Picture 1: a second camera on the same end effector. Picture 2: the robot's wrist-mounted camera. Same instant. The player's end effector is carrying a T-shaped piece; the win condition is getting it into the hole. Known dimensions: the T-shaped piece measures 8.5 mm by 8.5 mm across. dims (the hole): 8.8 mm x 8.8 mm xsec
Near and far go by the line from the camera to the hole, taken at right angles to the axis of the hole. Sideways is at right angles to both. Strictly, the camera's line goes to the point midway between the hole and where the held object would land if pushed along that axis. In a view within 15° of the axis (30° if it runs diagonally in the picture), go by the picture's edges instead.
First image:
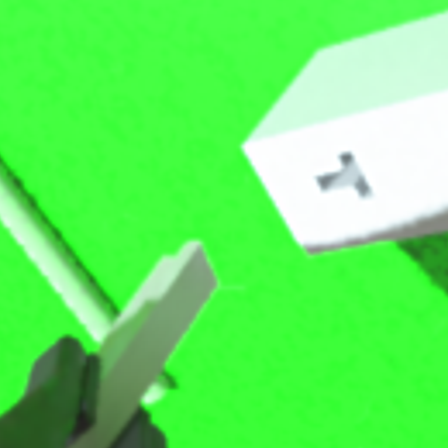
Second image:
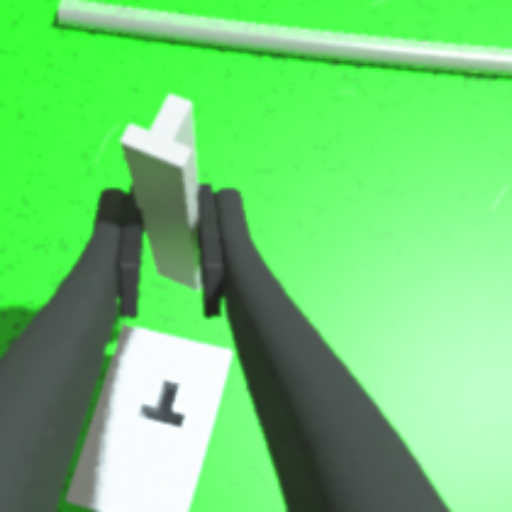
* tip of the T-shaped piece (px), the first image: (188, 262)
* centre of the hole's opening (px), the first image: (340, 179)
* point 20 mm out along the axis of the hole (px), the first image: (287, 258)
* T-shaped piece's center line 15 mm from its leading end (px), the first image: (145, 324)
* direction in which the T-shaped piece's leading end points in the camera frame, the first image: [0.45, -0.66, 0.60]
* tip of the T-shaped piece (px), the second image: (186, 264)
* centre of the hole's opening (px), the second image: (165, 401)
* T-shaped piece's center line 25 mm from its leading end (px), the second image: (180, 225)
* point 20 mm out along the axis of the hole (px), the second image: (161, 389)
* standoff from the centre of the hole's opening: 11.2 mm
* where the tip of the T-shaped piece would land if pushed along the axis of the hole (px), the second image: (187, 279)
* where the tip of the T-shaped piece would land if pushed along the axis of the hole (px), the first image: (219, 222)

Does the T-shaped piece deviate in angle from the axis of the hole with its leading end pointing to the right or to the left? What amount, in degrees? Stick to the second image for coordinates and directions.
1 degree right

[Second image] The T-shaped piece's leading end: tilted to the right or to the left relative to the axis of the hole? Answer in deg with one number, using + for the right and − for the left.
1

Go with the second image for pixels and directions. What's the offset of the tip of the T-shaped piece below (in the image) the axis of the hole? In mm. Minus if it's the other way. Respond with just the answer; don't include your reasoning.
-25.5

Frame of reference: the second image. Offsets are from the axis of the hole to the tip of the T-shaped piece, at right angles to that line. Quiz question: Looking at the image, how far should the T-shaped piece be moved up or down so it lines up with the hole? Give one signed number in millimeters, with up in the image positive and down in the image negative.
-25.5 mm

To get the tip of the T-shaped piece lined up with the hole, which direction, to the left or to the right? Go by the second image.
left

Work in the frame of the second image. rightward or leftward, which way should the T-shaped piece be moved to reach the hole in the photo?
leftward
